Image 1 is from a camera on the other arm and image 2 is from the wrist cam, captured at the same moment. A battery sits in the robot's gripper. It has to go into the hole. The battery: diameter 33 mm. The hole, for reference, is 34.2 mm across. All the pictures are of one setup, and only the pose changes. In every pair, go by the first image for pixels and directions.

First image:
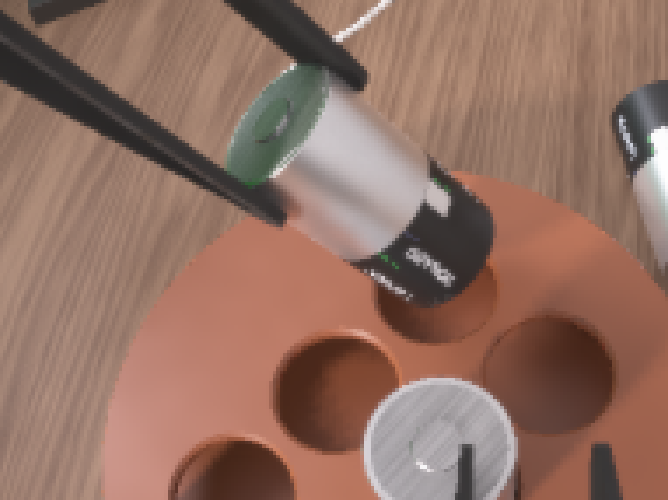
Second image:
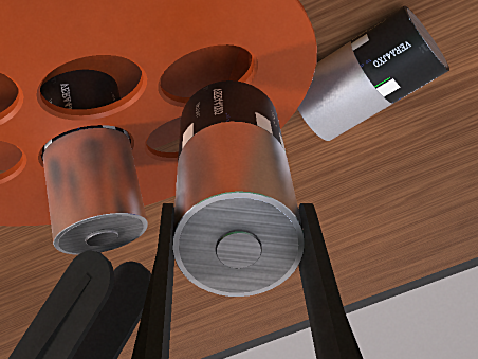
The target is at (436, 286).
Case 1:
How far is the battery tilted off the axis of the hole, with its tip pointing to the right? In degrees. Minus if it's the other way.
32
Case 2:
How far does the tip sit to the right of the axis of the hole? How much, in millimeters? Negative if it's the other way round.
3.4
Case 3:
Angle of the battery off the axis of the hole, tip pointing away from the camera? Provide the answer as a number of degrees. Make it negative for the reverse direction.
-9
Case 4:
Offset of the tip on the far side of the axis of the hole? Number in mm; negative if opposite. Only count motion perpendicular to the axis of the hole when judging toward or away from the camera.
0.2
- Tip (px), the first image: (443, 250)
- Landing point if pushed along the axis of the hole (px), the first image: (447, 283)

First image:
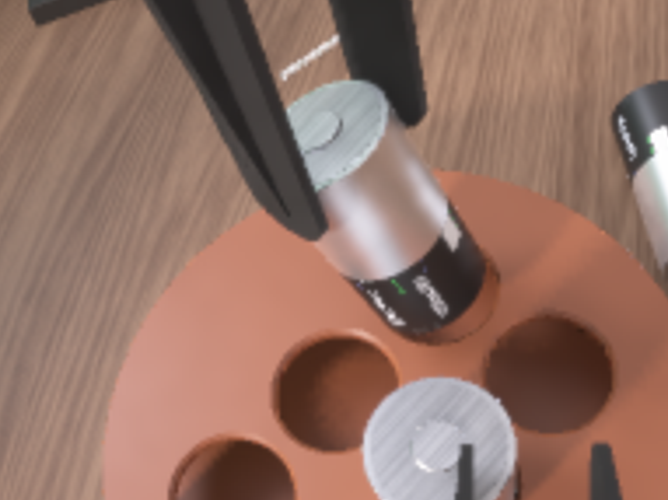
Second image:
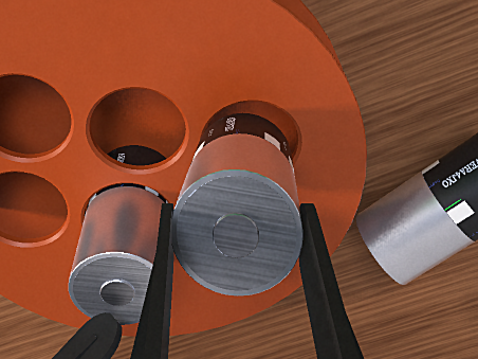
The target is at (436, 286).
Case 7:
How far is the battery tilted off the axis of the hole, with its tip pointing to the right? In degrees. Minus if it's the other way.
17
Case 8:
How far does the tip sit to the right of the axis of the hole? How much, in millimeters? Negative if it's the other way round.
-1.7
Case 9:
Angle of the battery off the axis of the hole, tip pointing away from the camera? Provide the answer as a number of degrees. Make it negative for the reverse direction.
-9
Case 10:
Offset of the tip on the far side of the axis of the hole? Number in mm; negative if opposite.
-2.6
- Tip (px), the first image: (428, 281)
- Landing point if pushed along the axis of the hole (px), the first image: (431, 295)

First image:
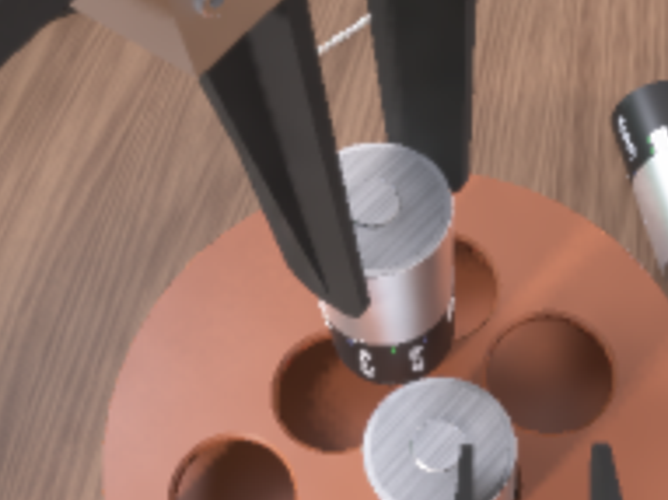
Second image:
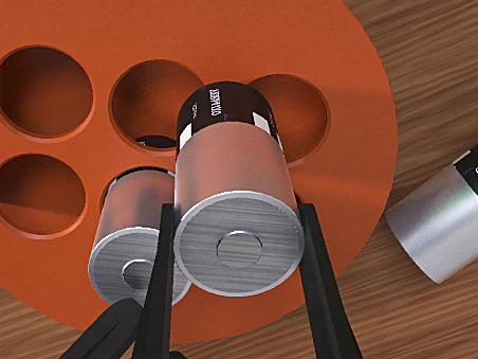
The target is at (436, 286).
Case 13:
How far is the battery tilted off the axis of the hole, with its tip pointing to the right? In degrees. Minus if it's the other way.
-3
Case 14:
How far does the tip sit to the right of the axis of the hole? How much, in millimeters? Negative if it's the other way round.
-14.1
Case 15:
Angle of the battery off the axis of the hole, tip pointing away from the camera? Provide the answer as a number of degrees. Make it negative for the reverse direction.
1
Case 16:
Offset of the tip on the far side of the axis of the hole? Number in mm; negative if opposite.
-11.6
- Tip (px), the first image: (393, 328)
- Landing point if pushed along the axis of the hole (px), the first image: (395, 334)
